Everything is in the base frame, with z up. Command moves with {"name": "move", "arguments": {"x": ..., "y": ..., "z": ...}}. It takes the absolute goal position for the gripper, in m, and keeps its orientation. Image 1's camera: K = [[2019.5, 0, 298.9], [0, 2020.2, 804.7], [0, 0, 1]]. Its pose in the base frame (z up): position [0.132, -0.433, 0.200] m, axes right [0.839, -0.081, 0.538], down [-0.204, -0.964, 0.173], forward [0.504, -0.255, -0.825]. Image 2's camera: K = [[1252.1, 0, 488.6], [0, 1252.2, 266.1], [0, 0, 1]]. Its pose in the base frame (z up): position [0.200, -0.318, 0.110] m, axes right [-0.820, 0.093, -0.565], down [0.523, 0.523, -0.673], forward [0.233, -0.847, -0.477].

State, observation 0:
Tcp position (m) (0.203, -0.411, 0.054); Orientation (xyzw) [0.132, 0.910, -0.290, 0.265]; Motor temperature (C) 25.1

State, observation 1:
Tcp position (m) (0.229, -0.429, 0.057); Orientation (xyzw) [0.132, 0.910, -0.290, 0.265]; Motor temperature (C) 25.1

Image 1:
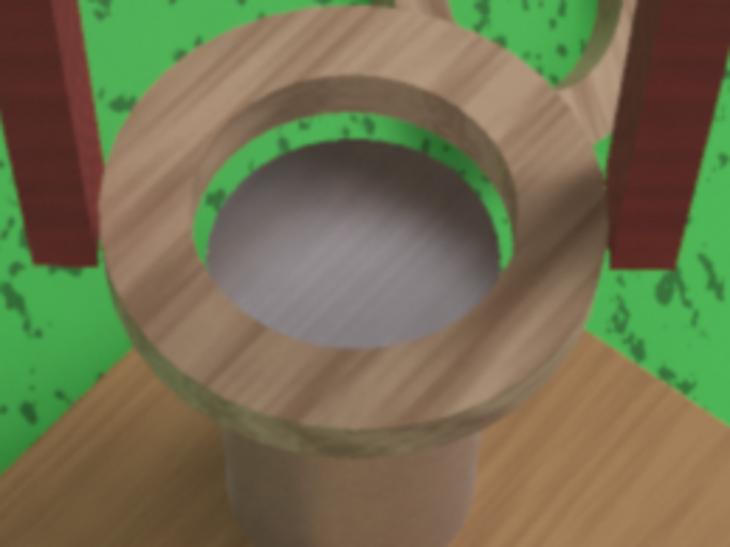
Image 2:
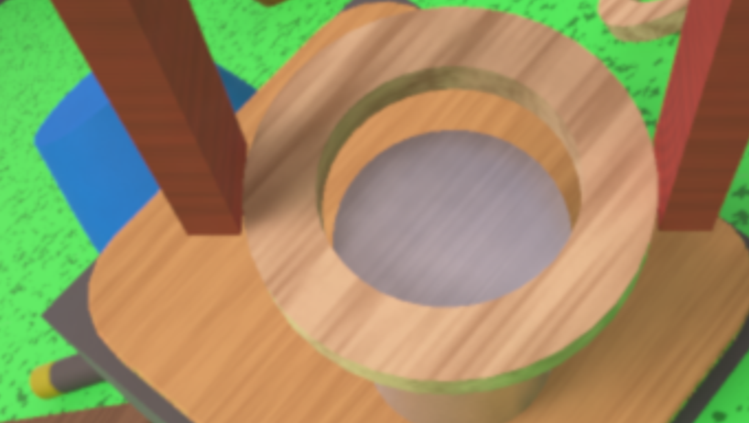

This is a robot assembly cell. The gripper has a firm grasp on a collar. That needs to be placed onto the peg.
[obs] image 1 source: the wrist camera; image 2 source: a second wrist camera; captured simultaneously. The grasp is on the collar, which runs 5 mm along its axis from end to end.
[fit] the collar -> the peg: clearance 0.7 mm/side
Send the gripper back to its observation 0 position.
{"name": "move", "arguments": {"x": 0.203, "y": -0.411, "z": 0.054}}

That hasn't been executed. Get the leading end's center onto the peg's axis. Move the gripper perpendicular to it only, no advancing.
{"name": "move", "arguments": {"x": 0.230, "y": -0.427, "z": 0.056}}
